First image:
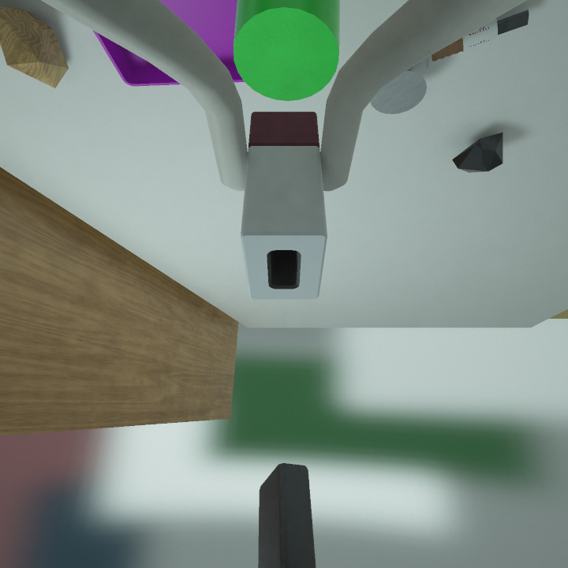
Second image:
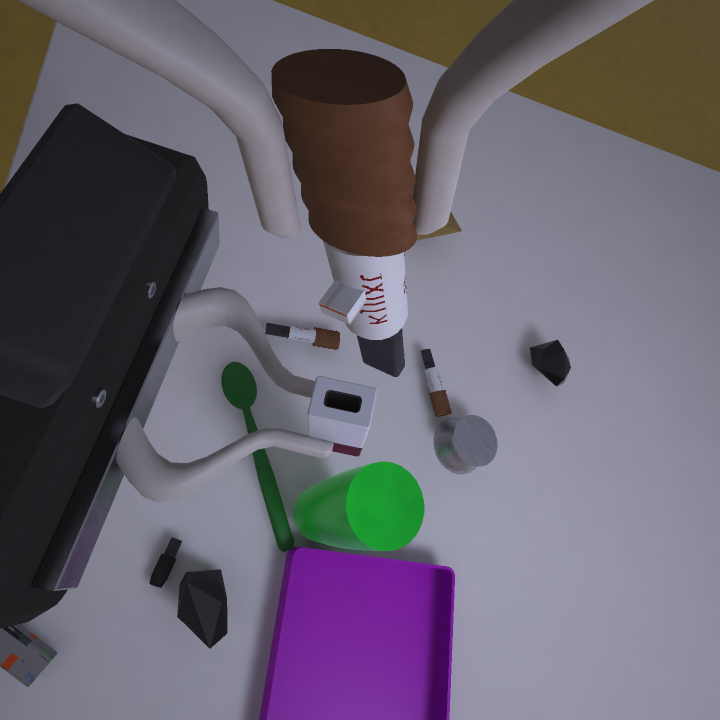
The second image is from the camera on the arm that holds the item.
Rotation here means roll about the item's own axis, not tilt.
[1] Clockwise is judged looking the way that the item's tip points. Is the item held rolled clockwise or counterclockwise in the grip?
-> Clockwise
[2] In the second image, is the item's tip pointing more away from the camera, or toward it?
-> Away
